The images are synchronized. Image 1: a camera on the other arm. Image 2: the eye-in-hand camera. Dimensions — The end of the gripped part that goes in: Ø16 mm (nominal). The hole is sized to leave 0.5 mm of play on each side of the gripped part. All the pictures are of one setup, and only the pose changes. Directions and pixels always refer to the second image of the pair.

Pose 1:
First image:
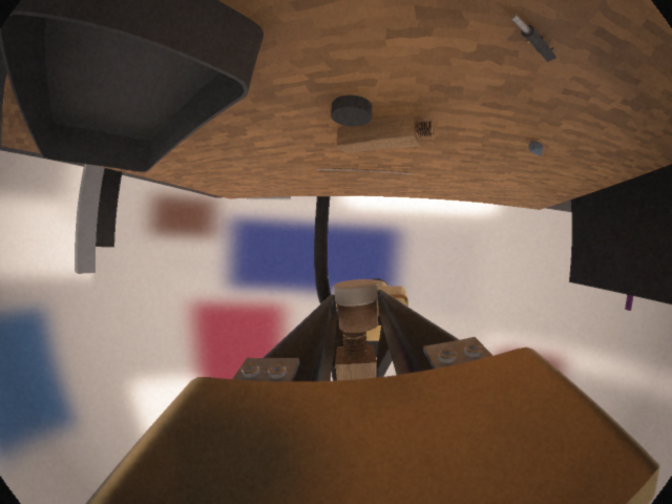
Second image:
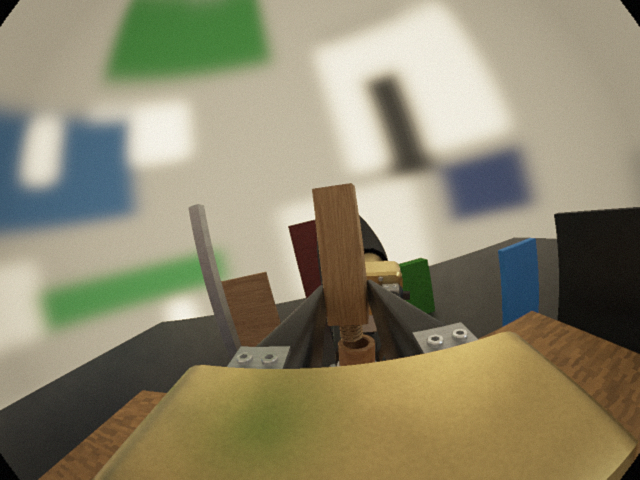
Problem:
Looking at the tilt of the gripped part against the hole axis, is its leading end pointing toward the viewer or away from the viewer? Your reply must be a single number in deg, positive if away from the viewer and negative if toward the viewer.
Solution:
+3

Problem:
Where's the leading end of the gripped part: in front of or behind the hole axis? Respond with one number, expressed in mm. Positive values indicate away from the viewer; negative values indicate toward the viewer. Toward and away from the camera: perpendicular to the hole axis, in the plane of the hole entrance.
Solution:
+2.3

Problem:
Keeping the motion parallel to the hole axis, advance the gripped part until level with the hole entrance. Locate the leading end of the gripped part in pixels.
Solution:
[352, 340]

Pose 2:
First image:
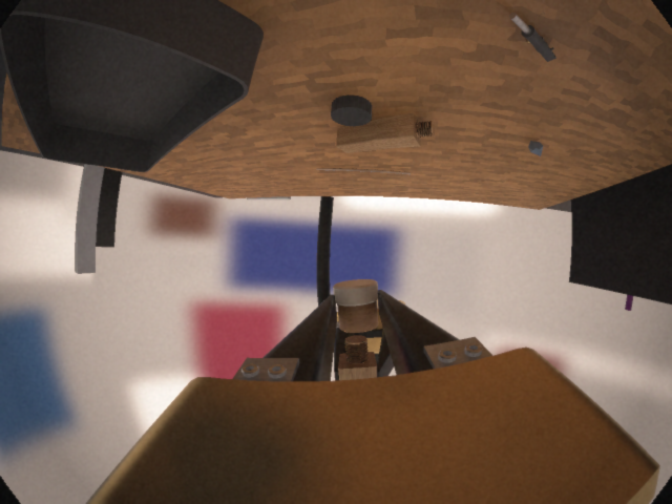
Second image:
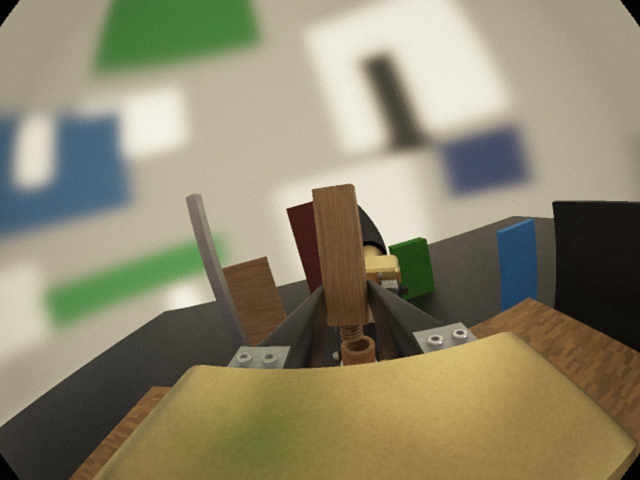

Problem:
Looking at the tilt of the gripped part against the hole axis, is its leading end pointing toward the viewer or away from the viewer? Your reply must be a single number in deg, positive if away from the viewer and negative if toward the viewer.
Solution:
-2

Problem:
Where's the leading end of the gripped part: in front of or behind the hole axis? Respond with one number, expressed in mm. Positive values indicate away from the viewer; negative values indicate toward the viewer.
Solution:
-6.6

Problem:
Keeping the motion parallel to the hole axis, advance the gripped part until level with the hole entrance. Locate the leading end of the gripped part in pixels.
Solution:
[352, 349]
